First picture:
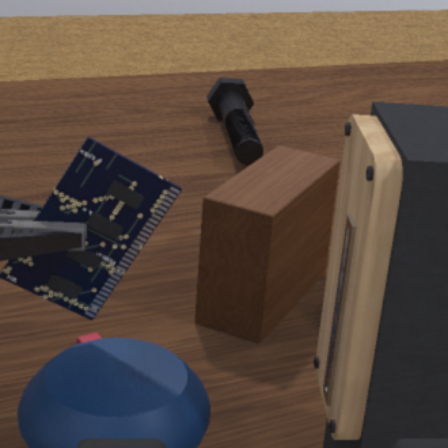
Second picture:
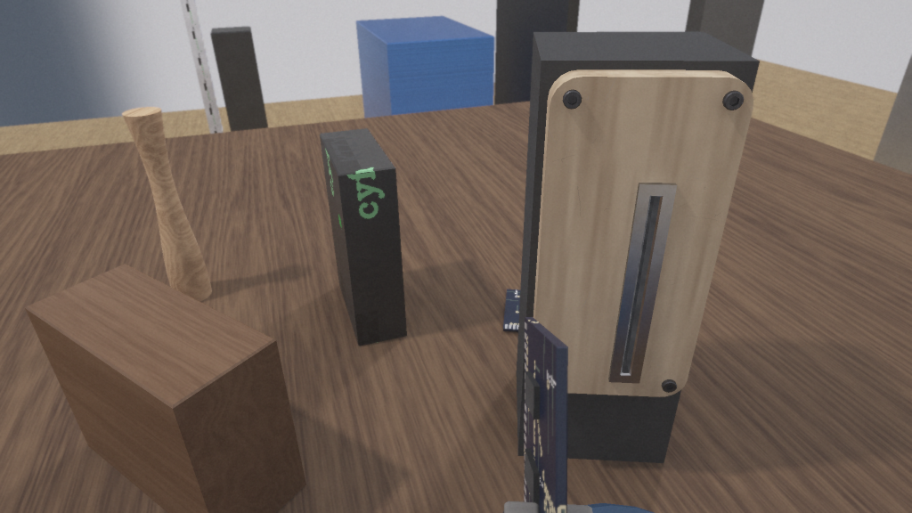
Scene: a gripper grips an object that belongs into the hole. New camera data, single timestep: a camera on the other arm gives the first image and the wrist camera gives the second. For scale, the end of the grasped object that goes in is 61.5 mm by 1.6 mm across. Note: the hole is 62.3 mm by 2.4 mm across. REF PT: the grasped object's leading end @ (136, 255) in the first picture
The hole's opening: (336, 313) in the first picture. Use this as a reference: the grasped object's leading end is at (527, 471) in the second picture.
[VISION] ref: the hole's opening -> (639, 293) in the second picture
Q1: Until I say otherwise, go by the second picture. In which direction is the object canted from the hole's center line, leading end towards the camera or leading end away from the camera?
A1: away
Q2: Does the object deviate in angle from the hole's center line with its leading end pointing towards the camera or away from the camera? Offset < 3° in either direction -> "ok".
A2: away
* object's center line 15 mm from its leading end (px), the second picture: (538, 503)
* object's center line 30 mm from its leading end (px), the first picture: (61, 217)
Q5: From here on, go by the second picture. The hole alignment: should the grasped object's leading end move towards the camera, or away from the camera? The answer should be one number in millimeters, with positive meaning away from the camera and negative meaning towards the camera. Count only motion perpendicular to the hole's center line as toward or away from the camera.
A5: +9.9
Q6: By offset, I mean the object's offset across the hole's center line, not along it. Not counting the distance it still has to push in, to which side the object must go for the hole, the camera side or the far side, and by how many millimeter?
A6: To the far side, 9.9 mm.
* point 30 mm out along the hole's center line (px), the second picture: (663, 358)
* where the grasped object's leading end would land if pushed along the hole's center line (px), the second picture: (520, 287)
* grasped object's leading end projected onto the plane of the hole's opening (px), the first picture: (322, 262)
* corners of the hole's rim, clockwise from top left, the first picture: (347, 229), (348, 233), (326, 390), (325, 386)
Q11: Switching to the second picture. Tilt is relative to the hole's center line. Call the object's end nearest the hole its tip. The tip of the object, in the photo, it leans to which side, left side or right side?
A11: left
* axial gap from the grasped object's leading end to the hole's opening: 68.1 mm
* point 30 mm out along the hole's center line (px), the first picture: (248, 310)
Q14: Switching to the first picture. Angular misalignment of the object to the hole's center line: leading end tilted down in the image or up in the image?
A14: down
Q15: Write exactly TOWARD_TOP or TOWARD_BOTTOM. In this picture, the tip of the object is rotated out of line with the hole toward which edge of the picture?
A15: TOWARD_BOTTOM
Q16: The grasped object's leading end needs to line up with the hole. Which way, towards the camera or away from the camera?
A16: towards
